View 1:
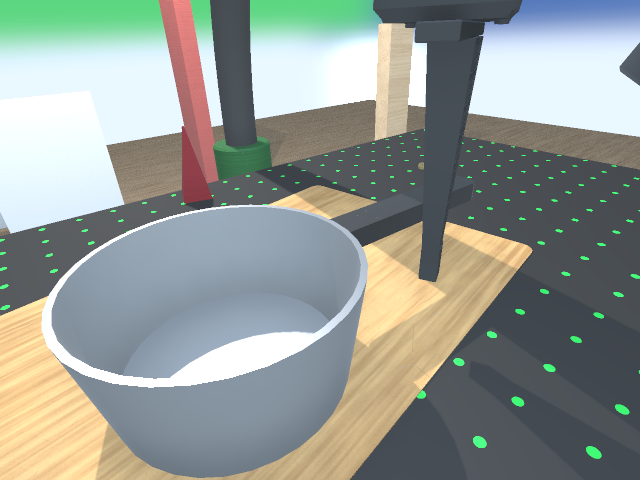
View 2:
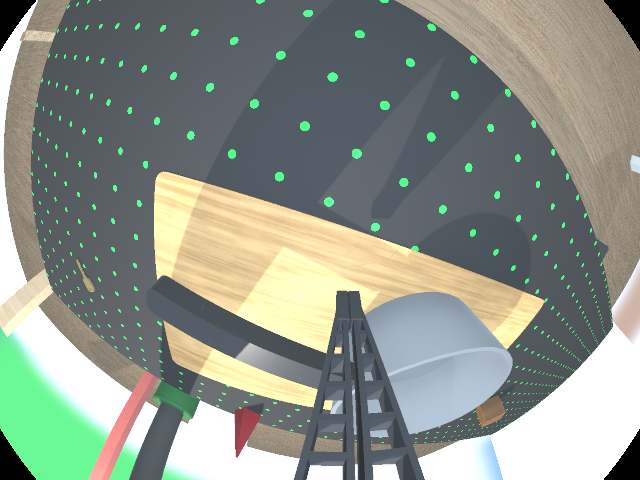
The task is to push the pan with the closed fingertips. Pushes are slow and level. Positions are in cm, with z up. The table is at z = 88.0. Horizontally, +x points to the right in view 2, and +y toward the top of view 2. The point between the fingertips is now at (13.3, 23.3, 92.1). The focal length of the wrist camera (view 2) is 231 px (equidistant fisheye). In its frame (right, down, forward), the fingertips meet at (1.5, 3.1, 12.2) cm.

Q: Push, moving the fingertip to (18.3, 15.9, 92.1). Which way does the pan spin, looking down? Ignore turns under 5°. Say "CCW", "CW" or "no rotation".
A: no rotation
